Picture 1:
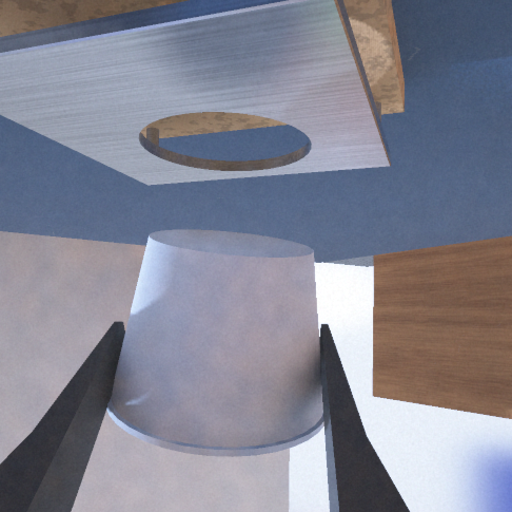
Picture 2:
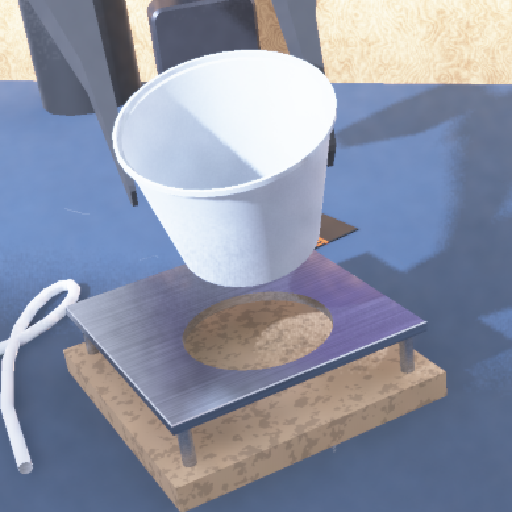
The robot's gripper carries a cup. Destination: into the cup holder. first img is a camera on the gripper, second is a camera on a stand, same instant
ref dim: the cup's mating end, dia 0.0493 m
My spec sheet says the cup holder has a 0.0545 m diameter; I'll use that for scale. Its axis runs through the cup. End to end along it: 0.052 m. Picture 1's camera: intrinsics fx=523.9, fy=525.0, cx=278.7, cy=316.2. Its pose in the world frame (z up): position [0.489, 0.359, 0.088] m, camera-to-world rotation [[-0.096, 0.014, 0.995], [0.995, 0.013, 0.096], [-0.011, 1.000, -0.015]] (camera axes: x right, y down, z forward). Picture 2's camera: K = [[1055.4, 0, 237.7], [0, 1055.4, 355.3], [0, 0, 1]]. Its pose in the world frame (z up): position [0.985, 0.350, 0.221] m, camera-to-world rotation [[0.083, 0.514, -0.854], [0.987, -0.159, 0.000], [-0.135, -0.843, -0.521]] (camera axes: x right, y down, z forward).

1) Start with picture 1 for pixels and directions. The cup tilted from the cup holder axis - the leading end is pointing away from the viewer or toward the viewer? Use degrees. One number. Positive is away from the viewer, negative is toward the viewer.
-16.8
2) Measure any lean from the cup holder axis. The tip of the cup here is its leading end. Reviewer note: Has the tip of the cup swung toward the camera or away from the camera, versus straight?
The tip has swung 16.8° toward the camera.
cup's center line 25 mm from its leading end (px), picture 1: (226, 321)
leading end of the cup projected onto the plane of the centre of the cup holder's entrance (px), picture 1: (234, 136)
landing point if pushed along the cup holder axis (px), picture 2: (261, 315)
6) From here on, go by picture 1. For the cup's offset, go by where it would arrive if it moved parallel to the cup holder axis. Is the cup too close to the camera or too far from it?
Too close
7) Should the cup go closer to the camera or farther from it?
Farther
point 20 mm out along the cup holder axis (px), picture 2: (250, 279)
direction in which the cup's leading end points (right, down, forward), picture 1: [0.11, -0.96, -0.27]
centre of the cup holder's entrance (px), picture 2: (257, 328)
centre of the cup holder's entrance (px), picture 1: (226, 146)
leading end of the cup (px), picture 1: (232, 241)
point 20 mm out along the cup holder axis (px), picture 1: (225, 208)
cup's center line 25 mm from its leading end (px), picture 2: (237, 181)
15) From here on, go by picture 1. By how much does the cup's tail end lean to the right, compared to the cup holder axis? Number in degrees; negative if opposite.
-3.9
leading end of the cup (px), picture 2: (249, 236)
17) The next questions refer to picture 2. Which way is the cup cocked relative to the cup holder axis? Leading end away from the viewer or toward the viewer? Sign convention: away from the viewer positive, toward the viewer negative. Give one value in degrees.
16.9
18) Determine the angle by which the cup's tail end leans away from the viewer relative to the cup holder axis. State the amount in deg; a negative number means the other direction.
-16.9
